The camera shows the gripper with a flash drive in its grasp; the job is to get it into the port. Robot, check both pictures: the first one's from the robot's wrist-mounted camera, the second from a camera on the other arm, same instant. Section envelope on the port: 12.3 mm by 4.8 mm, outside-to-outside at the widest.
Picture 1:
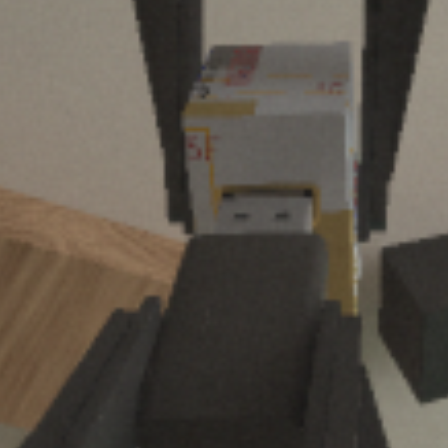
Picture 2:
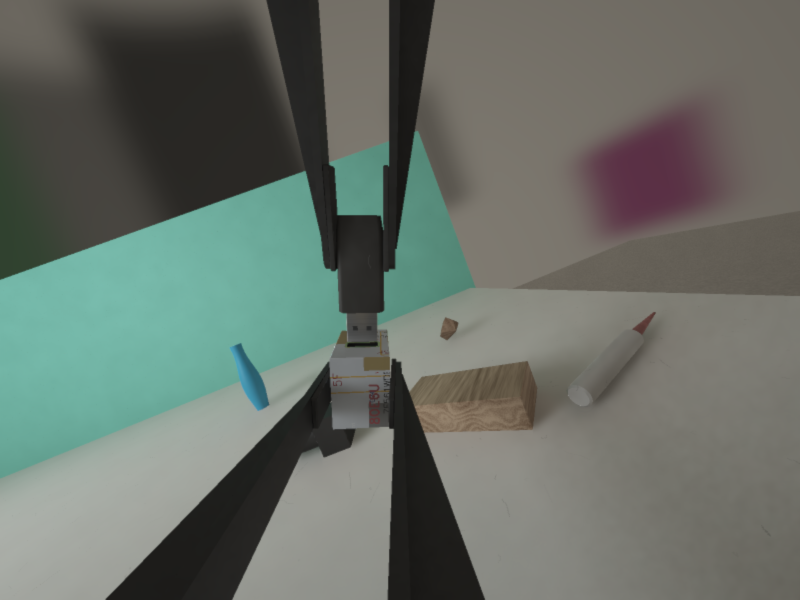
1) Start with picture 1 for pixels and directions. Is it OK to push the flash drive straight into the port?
Yes. It's lined up and straight, so push it straight in.
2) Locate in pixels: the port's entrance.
[268, 205]
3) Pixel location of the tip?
[266, 211]
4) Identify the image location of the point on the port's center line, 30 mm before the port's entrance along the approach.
[243, 328]
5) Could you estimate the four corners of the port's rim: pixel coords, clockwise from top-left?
[221, 190], [313, 188], [315, 220], [224, 222]
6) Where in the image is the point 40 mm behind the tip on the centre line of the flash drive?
[229, 393]
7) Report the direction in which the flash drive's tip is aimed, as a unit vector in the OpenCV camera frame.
[0.01, -0.35, 0.94]
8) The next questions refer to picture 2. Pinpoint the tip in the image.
[362, 340]
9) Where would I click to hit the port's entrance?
[362, 344]
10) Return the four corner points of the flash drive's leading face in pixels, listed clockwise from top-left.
[348, 338], [377, 338], [377, 341], [347, 342]
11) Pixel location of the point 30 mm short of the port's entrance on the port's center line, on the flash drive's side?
[360, 270]
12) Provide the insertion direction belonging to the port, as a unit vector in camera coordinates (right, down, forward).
[0.00, 0.98, 0.20]
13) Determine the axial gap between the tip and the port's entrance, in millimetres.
1.8 mm
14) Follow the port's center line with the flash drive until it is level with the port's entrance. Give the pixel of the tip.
[362, 344]
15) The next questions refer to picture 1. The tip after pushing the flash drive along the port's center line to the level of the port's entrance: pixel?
[268, 205]
